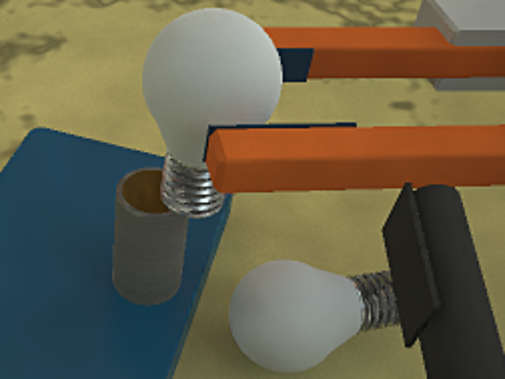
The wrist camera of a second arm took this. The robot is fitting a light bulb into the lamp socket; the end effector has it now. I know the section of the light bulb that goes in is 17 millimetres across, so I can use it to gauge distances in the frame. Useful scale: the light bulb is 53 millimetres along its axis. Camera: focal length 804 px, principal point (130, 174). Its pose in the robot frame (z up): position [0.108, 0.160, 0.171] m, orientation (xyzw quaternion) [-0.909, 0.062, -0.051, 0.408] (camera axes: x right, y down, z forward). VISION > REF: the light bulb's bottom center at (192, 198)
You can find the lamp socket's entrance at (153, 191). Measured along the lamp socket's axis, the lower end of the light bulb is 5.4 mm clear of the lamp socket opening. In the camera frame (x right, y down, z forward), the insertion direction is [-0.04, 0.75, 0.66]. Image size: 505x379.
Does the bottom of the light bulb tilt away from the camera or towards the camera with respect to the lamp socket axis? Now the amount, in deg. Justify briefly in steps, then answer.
Bottom at (192, 198)
50 mm back along its center line: (219, 28)
If it were straight, that would be at (213, 31)
The difference has a component of 3.8 px away from the camera
At about 2.37 px/mm, that's 3.8 / 2.37 = 1.6 mm
Its top leans asin(1.6 / 50) = 2° that way, so its bottom points towards the camera
So: 2 deg towards
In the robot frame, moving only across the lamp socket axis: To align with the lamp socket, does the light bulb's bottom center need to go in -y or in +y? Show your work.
Move right ≈ -10.3 mm, along [0.96, -0.26, 0.00]
Move away from the camera ≈ 7.0 mm, along [0.26, 0.96, 0.00]
y: -10.3 × -0.26 + 7.0 × 0.96 = 9.4 mm
So: +y
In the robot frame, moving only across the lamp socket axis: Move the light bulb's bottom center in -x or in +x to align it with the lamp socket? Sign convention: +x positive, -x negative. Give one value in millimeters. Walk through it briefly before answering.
Move right ≈ -10.3 mm, along [0.96, -0.26, 0.00]
Move away from the camera ≈ 7.0 mm, along [0.26, 0.96, 0.00]
x: -10.3 × 0.96 + 7.0 × 0.26 = -8.1 mm
So: -8.1
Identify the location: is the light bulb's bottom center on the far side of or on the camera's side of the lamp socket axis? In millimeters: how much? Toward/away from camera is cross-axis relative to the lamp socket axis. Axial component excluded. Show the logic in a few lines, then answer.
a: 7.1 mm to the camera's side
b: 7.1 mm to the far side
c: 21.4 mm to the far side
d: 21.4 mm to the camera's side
Bottom at (192, 198), lamp socket at (153, 191)
Gap along the axis ≈ 5.4 mm
Pushed straight in, it lands at (190, 213)
Its miss has a component of 18.0 px towards the camera
Scale that way ≈ 2.55 px/mm
Offset = 18.0 / 2.55 = 7.1 mm
So: a
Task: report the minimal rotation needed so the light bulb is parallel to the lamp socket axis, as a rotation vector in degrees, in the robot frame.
[1, -2, 0]
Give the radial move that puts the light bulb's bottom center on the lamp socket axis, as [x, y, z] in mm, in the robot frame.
[-8.1, 9.5, 0.0]
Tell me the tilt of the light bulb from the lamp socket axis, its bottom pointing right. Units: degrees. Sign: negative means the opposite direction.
-2
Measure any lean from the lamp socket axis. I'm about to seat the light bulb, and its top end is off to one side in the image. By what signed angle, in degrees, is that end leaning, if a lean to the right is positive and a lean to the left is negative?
2°
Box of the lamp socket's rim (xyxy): [121, 170, 185, 213]
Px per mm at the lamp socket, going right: 3.7
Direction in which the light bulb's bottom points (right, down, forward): [-0.07, 0.77, 0.64]
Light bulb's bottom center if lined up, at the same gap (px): (155, 176)
